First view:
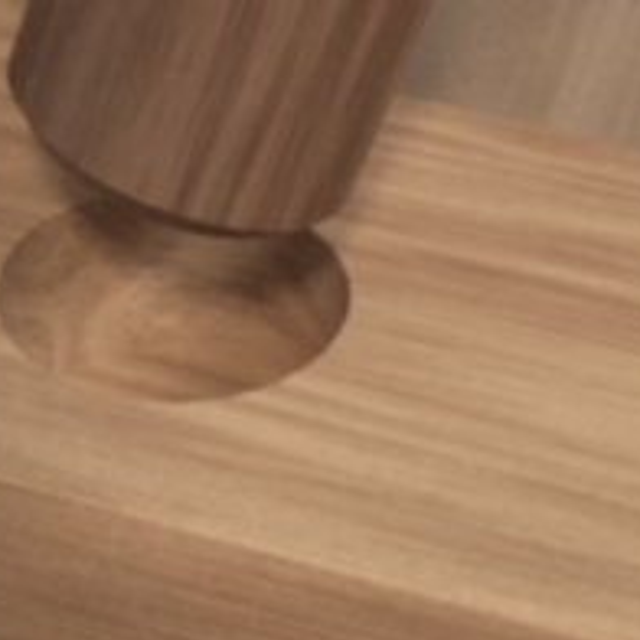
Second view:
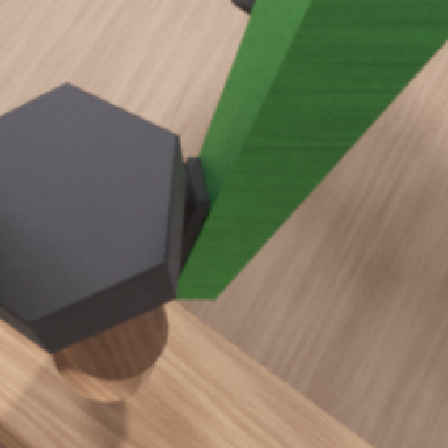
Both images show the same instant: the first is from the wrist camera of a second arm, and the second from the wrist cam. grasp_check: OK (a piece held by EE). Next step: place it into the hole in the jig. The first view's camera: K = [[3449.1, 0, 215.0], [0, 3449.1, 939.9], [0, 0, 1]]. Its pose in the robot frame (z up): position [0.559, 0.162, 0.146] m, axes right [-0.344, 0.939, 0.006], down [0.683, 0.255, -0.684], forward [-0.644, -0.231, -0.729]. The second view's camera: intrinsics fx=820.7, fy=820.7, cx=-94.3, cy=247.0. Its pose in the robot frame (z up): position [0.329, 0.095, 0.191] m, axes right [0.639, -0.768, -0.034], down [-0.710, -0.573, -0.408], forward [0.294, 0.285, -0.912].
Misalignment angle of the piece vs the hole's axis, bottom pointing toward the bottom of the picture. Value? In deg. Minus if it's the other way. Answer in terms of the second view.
2

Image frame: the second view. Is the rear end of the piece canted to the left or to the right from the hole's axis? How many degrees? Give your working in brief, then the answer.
Bottom at (114, 331)
50 mm back along its center line: (64, 229)
If it were straight, that would be at (179, 228)
The difference has a component of 109.9 px to the left
At about 6.55 px/mm, that's 109.9 / 6.55 = 16.8 mm
Its rear end leans asin(16.8 / 50) = 20° that way, so its bottom points to the right
Answer: left, 20°
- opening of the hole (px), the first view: (172, 292)
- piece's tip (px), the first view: (171, 151)
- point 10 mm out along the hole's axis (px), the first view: (172, 156)
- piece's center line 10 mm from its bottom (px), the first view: (227, 5)
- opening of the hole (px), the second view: (103, 351)
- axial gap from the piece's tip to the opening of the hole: 11.0 mm
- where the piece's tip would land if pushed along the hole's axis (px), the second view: (104, 347)
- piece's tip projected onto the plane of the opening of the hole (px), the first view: (171, 301)

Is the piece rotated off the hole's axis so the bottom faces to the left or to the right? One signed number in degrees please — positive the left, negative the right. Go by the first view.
19

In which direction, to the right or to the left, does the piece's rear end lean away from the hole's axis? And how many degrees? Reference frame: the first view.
right, 19°
